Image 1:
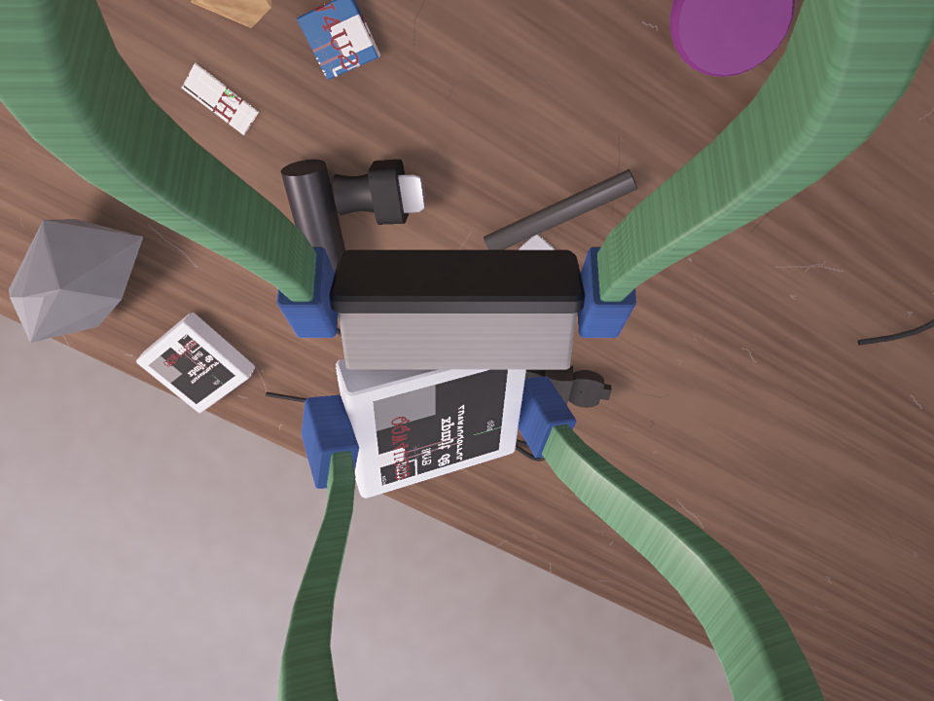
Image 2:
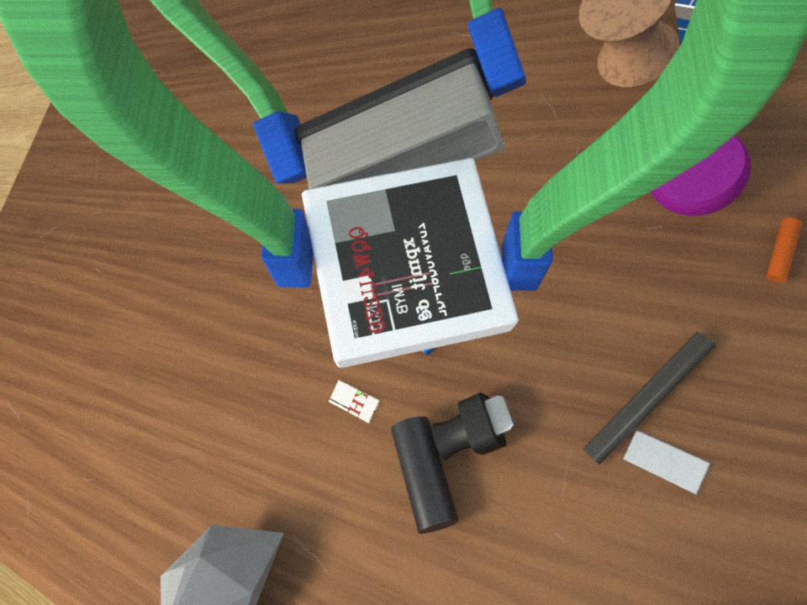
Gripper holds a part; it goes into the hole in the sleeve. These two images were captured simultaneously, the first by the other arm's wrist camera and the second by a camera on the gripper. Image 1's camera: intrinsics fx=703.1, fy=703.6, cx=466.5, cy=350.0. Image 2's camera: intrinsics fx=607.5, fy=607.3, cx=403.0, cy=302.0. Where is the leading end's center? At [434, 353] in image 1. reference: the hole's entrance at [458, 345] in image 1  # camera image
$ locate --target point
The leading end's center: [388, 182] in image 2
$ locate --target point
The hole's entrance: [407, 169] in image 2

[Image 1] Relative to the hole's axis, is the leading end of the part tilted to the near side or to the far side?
near side

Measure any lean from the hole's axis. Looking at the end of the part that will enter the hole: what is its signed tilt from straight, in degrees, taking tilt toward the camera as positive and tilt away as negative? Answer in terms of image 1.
7.5°

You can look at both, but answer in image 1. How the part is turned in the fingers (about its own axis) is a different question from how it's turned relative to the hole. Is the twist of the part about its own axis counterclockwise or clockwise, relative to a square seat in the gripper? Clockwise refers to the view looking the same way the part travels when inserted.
clockwise

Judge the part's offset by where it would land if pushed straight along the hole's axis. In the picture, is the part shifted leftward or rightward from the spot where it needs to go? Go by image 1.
It's shifted leftward.

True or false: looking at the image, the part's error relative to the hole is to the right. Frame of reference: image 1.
False

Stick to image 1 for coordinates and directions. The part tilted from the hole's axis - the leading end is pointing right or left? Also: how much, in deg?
right, 1.5°

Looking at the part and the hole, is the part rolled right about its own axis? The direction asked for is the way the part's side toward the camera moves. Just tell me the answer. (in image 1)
yes

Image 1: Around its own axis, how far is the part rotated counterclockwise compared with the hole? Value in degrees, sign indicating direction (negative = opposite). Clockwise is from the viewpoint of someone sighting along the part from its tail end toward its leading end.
-21.0
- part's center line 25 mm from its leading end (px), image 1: [434, 408]
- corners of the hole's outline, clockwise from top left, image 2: [316, 190], [485, 119], [498, 147], [339, 211]
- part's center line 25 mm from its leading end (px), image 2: [406, 258]
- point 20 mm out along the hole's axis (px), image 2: [420, 225]
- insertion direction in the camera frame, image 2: [-0.20, -0.91, 0.37]
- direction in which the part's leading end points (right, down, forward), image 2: [-0.22, -0.94, 0.25]
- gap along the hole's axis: 2.3 mm
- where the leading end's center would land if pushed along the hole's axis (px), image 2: [387, 176]
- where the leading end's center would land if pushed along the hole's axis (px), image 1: [434, 346]

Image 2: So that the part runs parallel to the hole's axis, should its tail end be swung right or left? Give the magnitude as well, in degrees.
left, 0.2°

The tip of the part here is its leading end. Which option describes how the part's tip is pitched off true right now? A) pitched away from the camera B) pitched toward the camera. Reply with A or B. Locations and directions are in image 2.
B

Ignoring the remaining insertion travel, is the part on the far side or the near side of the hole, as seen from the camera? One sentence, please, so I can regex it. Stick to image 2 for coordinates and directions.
It is on the far side.

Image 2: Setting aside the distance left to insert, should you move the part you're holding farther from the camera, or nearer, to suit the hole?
Nearer
